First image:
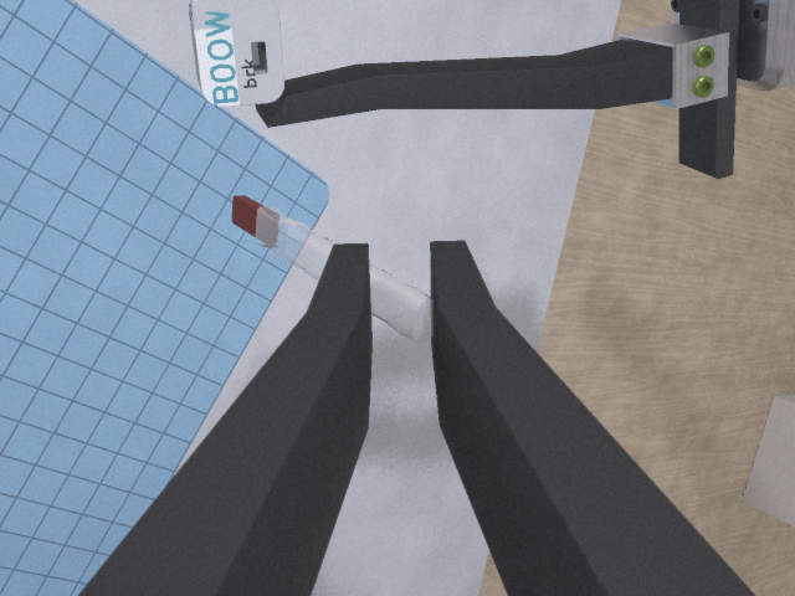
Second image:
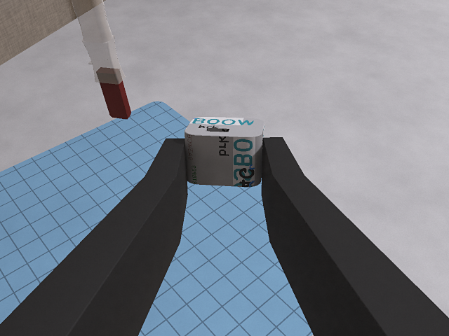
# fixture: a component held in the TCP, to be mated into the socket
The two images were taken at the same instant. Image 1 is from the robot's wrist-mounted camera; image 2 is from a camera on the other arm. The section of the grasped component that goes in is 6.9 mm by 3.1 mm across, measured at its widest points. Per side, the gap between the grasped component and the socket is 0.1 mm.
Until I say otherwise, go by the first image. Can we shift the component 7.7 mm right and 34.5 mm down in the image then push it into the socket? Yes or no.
No. That move goes the wrong way. Tilt the component's rear end 20° left, pivoting on its tip. Roll it 10° counterclockwise, as seen from its rear end. Shift the component 7.7 mm right and 34.5 mm up in the image. Then slide it straight in.

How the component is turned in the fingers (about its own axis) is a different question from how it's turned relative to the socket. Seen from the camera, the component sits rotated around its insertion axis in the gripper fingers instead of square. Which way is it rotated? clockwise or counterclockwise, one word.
clockwise

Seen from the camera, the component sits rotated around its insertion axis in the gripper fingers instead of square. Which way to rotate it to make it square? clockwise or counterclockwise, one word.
counterclockwise

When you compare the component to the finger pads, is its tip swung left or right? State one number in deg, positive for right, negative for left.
-36

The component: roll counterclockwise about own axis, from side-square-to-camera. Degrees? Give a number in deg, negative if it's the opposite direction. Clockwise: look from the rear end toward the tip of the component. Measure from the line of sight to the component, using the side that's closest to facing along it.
+30
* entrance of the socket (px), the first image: (259, 58)
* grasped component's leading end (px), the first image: (237, 208)
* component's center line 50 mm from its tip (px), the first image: (353, 277)
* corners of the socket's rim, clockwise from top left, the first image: (250, 42), (265, 41), (268, 73), (253, 74)
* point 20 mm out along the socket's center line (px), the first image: (272, 71)
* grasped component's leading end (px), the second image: (121, 116)
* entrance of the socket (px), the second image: (217, 129)
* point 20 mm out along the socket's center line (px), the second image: (216, 64)
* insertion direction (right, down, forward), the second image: [0.01, 0.92, 0.40]
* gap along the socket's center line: 0.7 mm
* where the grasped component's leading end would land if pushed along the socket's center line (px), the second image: (121, 118)
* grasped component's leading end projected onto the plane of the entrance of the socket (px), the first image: (236, 207)

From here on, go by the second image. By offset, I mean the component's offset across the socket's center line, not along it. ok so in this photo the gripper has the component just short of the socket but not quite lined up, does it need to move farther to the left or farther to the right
farther to the right

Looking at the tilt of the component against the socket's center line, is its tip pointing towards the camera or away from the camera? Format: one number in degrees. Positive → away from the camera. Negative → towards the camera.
+19

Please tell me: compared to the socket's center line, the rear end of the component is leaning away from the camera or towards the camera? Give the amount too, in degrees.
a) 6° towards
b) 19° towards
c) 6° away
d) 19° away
b
